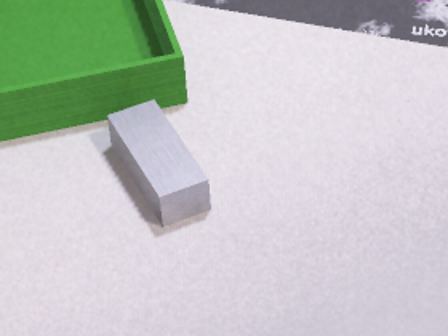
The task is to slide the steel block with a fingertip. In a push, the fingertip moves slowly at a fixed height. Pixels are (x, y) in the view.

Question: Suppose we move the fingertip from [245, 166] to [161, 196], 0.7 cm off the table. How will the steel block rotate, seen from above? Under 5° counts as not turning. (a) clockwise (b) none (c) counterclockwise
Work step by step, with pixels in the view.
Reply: In the view, it goes mostly left.
The center of mass is at [158, 161]. Projected to the push's height, it's at [159, 167].
The push's line passes below the center of mass.
Pushing left, below the center of mass, turns it clockwise.
Answer: a
